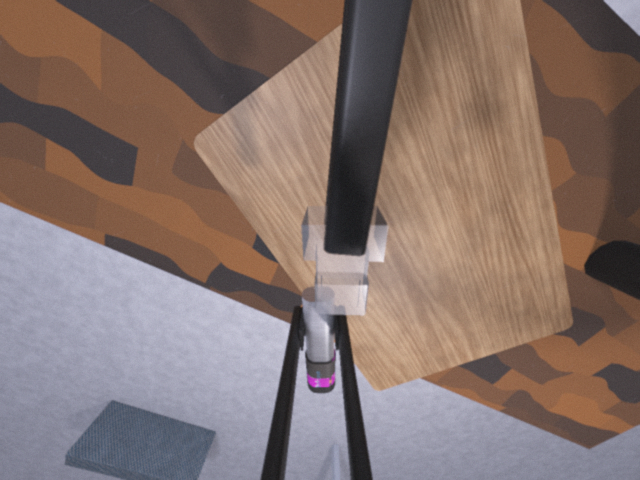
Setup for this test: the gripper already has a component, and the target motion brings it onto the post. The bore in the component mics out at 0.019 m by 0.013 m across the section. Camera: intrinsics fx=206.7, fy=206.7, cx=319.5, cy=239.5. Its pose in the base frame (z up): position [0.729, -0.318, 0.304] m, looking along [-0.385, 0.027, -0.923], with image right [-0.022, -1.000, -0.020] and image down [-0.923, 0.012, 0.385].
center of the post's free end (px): [318, 293]
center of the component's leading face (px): [340, 301]
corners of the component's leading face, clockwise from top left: [317, 289], [361, 290], [366, 315], [315, 314]
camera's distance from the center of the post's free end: 11.8 cm
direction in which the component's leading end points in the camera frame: [0.02, 0.89, 0.46]
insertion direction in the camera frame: [0.02, 0.89, 0.46]
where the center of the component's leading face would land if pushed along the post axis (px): [339, 304]

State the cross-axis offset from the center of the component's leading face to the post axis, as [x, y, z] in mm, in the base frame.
[0.7, 11.4, -8.3]

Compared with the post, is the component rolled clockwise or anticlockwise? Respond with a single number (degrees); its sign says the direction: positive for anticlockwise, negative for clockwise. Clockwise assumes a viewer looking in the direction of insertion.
-3.0

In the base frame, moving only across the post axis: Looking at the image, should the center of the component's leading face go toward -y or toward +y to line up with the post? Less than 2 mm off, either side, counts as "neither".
+y

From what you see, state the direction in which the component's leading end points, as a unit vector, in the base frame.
[-1.00, 0.00, -0.09]

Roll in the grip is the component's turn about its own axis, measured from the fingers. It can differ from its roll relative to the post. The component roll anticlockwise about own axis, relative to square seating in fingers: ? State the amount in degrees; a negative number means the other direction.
-2.1

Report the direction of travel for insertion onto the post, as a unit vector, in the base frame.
[-1.00, 0.00, -0.09]

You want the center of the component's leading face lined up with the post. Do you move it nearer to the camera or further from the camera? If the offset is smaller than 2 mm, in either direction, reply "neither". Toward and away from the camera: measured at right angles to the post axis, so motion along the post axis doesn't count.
further

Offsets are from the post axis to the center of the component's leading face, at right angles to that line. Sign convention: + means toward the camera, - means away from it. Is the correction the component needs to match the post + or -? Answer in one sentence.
The correction is -.

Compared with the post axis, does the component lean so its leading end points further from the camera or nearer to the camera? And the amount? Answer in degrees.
0.0 degrees
